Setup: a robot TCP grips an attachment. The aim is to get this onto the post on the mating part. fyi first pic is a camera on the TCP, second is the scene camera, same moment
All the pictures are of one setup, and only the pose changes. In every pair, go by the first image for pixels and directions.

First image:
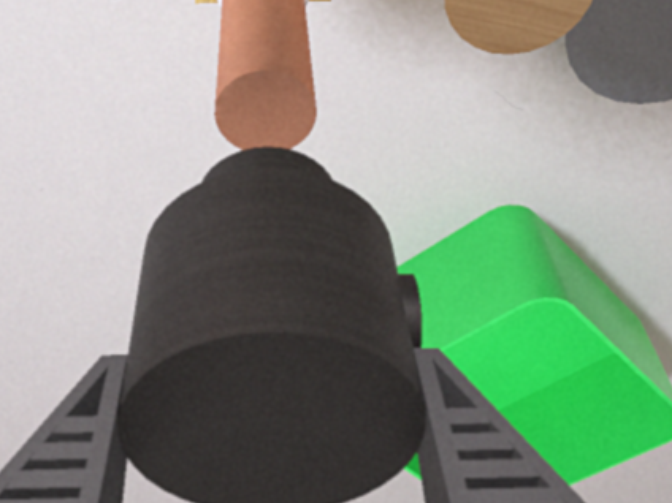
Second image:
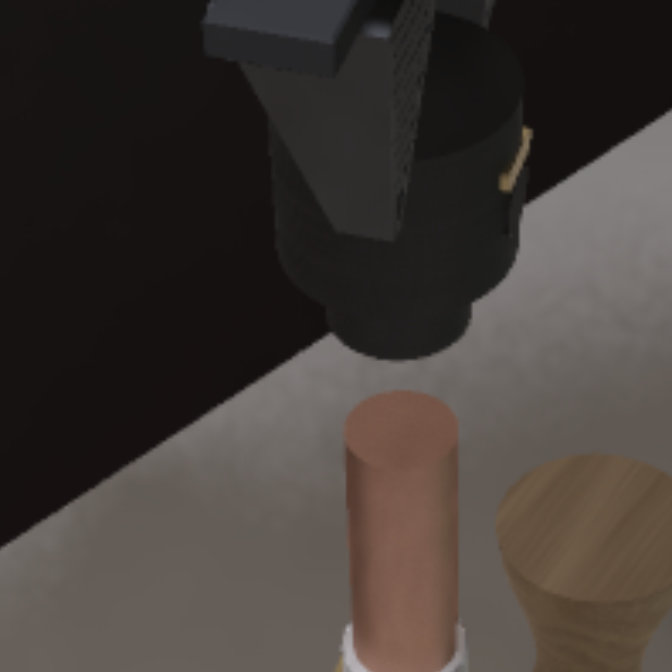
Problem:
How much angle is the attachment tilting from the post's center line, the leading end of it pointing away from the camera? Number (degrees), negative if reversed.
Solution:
0
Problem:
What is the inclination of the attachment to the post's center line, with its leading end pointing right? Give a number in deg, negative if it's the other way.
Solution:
0
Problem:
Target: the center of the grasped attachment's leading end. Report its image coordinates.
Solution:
[267, 201]
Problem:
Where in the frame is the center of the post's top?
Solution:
[265, 113]

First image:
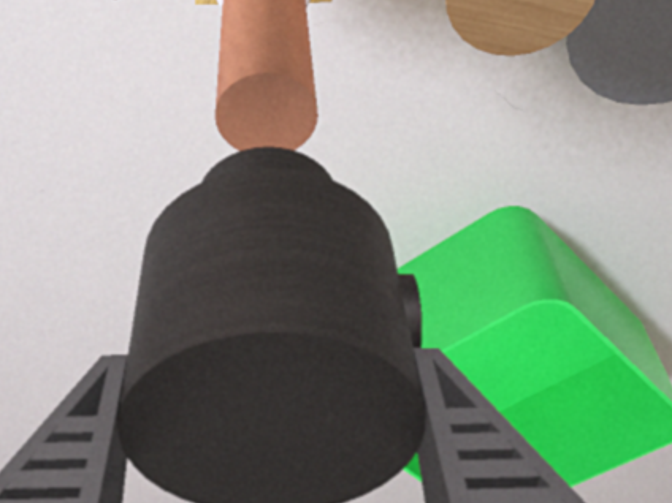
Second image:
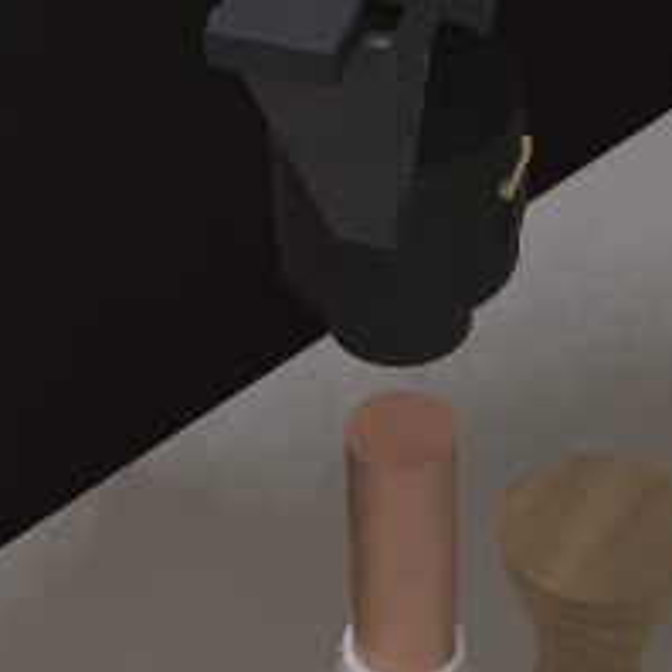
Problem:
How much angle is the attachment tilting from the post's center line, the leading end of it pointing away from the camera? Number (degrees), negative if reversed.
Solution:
0
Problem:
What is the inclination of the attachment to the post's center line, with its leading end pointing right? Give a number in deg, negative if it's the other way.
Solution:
0
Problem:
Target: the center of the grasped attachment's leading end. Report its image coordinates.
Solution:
[267, 201]
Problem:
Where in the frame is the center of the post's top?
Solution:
[266, 116]

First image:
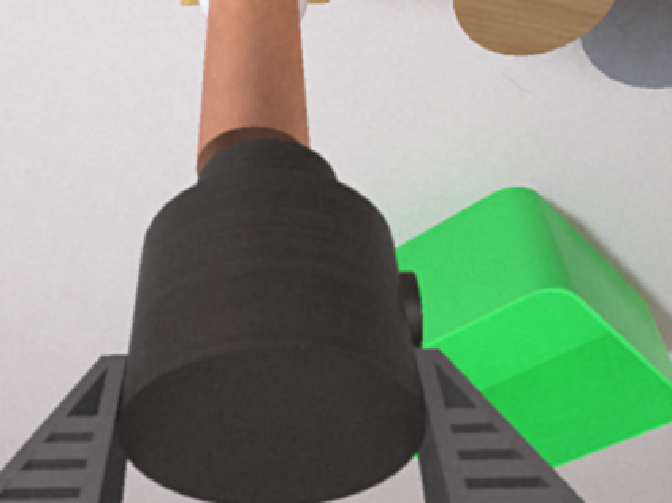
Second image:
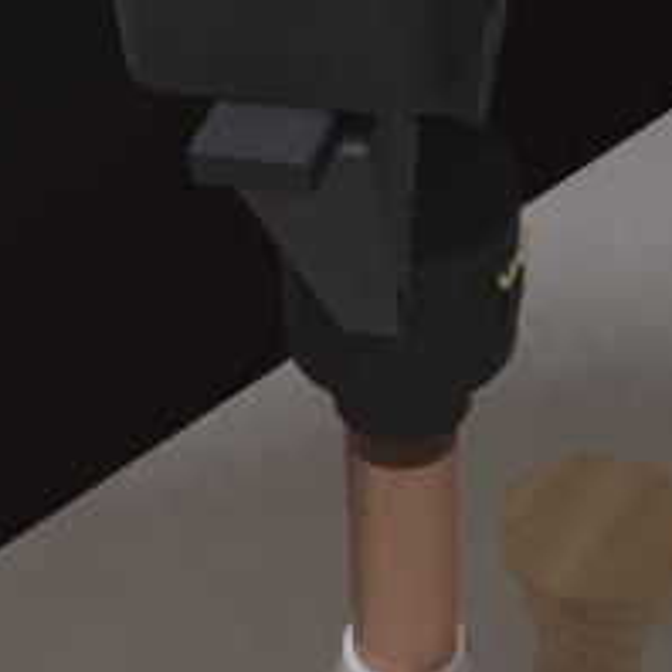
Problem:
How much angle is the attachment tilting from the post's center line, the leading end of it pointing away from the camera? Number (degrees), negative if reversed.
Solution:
0
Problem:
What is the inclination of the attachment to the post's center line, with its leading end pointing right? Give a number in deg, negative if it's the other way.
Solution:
0
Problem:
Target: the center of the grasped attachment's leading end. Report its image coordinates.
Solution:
[267, 191]
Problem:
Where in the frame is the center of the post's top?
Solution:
[254, 170]

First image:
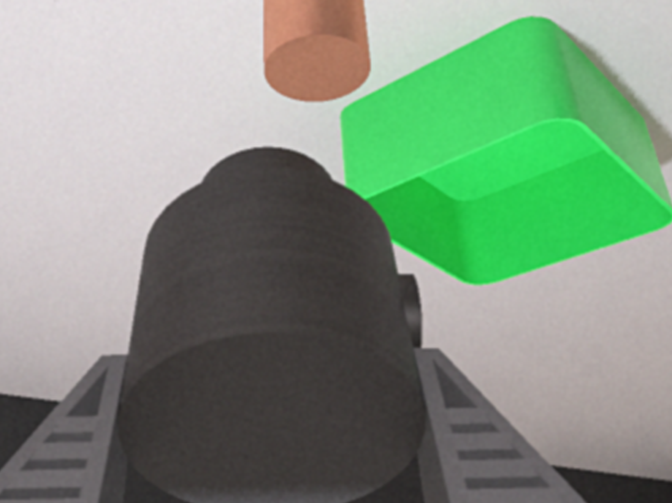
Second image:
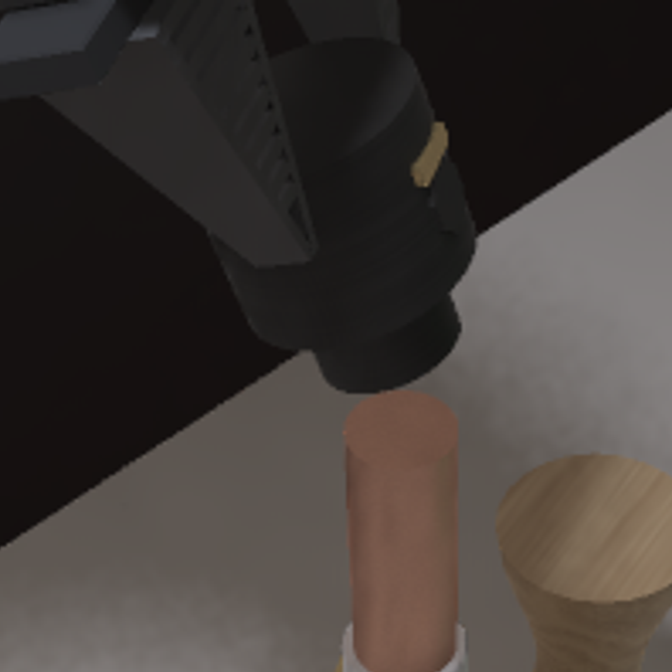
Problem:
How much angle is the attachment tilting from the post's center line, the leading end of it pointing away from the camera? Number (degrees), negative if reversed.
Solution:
19
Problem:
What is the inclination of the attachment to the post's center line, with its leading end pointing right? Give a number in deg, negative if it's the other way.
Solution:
-1
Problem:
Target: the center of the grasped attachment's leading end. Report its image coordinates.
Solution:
[267, 201]
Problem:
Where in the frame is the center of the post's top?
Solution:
[317, 70]
